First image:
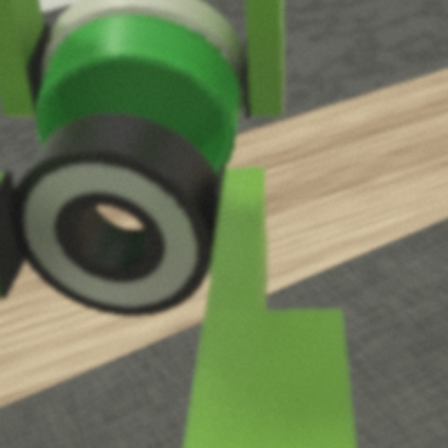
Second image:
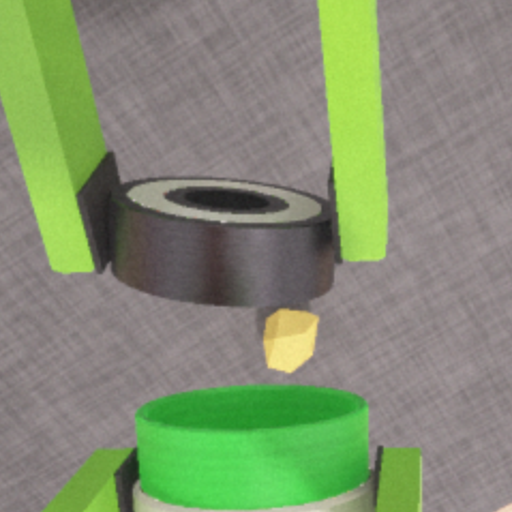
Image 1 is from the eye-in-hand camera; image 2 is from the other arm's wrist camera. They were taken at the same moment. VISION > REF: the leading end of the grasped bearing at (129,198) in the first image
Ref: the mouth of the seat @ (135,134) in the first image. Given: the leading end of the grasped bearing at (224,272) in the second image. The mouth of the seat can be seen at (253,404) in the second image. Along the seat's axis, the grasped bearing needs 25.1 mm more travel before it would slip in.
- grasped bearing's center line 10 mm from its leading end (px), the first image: (113,229)
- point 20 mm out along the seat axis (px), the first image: (123,202)
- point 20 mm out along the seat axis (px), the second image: (248,298)
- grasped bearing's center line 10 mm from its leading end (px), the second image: (226,215)
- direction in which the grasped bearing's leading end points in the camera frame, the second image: [-0.11, 0.90, 0.43]
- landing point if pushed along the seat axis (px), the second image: (232,412)
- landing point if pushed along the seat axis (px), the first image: (144,112)
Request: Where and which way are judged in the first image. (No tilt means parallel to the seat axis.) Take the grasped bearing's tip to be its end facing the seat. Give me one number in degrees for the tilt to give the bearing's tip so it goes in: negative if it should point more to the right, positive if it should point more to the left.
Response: +10°
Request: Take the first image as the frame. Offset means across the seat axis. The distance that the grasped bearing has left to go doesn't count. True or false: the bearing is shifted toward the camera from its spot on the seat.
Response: True
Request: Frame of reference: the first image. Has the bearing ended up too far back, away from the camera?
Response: No
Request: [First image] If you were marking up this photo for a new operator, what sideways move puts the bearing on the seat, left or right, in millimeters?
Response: Left, 1.0 mm
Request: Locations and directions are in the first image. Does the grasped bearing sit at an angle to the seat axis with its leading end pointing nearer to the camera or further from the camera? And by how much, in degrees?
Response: further, 9°
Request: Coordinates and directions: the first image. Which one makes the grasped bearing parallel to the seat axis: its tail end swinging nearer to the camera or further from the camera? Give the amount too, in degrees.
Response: further, 9°
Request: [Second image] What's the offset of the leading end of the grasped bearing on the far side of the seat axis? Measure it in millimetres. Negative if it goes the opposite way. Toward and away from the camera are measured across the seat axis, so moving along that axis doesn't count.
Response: -5.6
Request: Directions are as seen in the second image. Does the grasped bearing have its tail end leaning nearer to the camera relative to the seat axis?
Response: yes
